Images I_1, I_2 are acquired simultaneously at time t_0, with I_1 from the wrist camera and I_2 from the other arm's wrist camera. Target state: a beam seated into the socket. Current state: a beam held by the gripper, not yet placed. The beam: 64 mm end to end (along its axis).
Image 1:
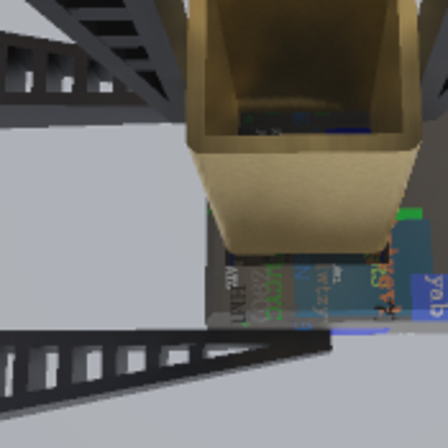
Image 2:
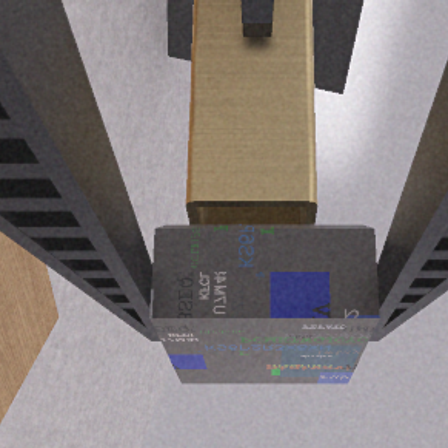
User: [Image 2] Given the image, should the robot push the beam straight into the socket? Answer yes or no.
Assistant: Yes. It's lined up and straight, so guide it straight in.
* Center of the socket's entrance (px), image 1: [306, 185]
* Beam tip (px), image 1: [305, 175]
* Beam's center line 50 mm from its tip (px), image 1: [303, 80]
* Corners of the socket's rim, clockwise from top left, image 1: [226, 111], [383, 109], [389, 264], [225, 266]
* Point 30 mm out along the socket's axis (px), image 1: [306, 139]
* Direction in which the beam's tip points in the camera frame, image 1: [0.01, 0.28, 0.96]
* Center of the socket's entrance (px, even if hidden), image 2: [252, 262]
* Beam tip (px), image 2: [252, 234]
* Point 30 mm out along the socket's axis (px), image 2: [253, 155]
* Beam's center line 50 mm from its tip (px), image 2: [253, 66]
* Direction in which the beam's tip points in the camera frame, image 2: [0.00, 0.96, -0.28]
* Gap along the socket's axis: 7 mm
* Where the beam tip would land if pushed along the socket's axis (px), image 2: [252, 261]
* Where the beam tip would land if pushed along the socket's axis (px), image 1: [305, 185]
